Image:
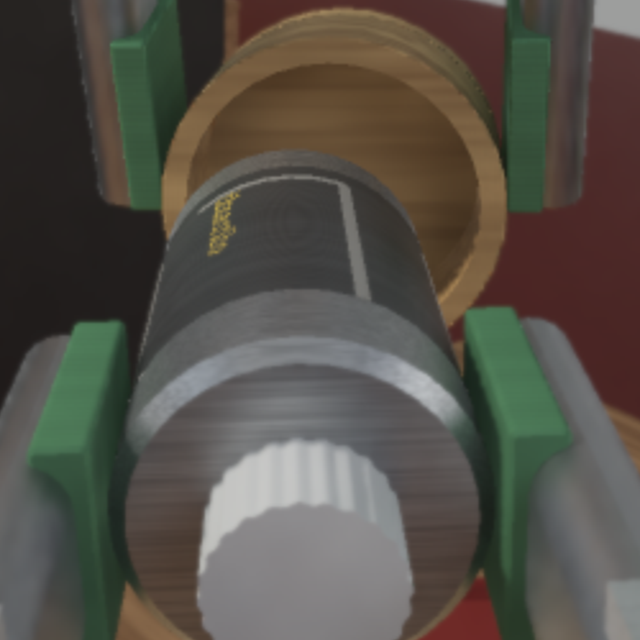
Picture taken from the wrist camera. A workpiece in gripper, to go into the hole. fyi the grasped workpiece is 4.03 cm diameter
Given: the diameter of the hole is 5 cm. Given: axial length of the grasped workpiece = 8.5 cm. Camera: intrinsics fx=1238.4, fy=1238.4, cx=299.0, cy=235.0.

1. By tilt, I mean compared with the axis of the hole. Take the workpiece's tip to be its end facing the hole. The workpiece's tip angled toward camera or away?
away

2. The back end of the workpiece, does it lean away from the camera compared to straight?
No

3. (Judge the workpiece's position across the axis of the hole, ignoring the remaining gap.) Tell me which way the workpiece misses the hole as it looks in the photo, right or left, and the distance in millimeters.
Left, 3.1 millimeters

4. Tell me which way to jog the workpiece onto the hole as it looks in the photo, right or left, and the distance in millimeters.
Right, 3.1 millimeters

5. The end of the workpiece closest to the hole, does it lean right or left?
It leans left.

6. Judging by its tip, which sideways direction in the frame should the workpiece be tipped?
Right

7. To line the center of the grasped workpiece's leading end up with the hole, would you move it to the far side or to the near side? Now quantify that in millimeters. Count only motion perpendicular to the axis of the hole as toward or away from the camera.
near side, 5.6 mm

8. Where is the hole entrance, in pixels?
(331, 209)

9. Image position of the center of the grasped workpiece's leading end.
(293, 269)

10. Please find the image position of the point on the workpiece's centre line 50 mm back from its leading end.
(298, 419)

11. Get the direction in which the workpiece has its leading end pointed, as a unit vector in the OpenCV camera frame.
[-0.02, -0.33, 0.94]

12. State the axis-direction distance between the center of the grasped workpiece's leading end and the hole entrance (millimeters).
16.6 mm

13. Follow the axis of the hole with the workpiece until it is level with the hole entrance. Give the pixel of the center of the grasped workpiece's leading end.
(305, 233)
